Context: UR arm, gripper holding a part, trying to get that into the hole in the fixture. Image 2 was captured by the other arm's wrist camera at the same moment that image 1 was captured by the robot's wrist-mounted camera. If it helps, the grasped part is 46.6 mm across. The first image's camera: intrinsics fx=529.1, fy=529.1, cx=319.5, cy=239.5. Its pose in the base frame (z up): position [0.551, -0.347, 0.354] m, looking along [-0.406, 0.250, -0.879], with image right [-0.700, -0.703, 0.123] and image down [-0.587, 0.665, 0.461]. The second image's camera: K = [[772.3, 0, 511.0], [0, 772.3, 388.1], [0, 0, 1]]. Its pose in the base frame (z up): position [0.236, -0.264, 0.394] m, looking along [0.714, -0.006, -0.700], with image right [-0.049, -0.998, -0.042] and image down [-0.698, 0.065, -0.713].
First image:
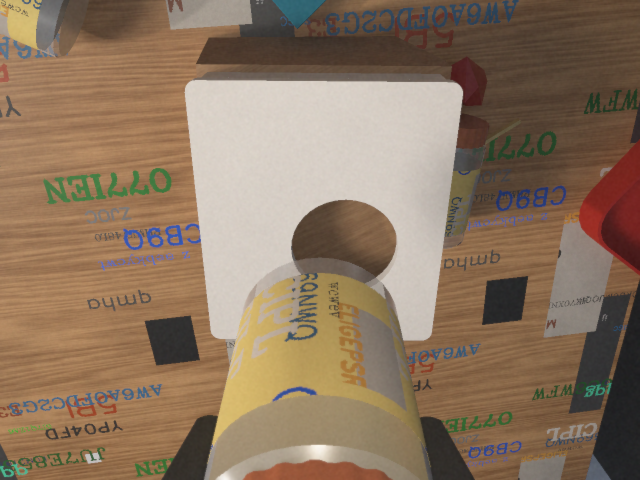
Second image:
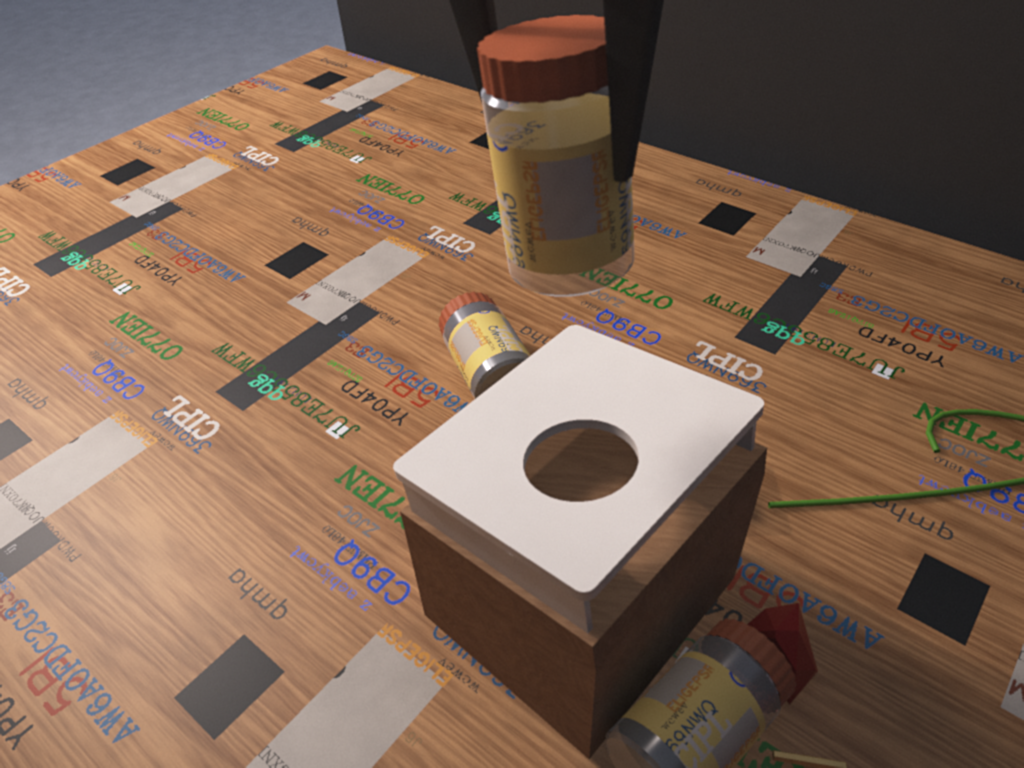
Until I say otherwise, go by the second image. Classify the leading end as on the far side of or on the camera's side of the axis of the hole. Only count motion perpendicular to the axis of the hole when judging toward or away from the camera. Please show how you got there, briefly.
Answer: The second image: leading end at [571, 264], hole at [580, 458]
The first image: leading end at [319, 321], hole at [344, 248]
Let g be the gap along the axis, d the offset away from the second image's camera, and s the offset to the right in the second image
s ≈ 4.6 mm
In the second image it looks 71.4 mm out along the axis: 0.71 g + 0.71 d - 0.01 s = 71.4
In the first image it looks 21.3 mm out along the axis: 0.48 g - 0.7 d - 0.53 s = 21.3
Solving: g = 79.8 mm, d = 20.8 mm
Final answer: far side
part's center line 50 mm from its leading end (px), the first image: [318, 459]
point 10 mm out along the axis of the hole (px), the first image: [345, 259]
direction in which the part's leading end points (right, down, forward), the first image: [0.00, -0.46, 0.89]
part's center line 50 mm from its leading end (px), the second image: [558, 133]
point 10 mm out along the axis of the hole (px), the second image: [578, 440]
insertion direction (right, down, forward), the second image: [0.14, 0.76, 0.63]
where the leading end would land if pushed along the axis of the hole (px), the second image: [587, 423]
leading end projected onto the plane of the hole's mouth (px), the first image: [320, 211]
